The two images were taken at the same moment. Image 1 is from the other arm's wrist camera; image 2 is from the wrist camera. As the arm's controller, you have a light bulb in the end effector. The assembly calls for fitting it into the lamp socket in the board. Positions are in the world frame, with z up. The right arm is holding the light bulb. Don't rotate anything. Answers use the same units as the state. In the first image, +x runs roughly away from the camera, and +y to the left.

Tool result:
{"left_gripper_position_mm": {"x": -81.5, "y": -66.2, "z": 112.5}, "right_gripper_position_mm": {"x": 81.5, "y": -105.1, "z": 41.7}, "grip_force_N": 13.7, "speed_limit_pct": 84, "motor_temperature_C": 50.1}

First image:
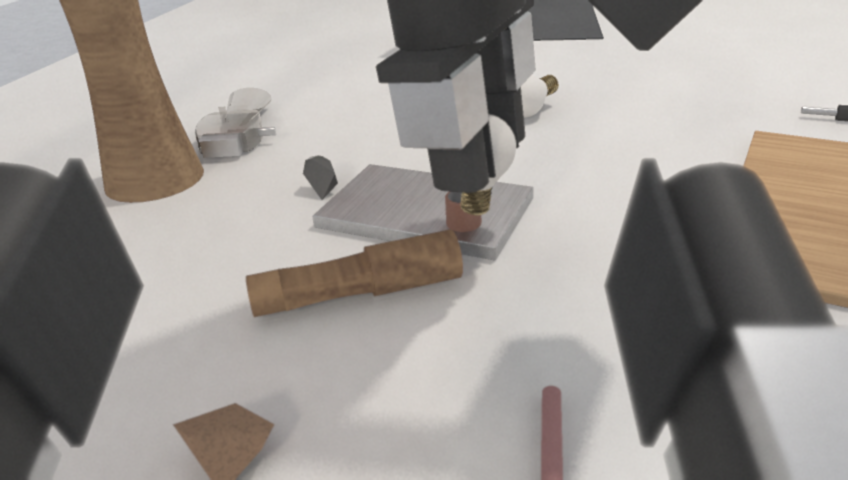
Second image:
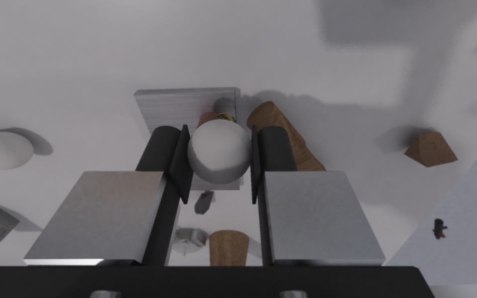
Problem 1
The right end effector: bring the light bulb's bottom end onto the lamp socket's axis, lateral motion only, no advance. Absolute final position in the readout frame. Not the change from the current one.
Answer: {"x": 94.2, "y": -102.1, "z": 41.7}
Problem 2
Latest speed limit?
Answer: 84%
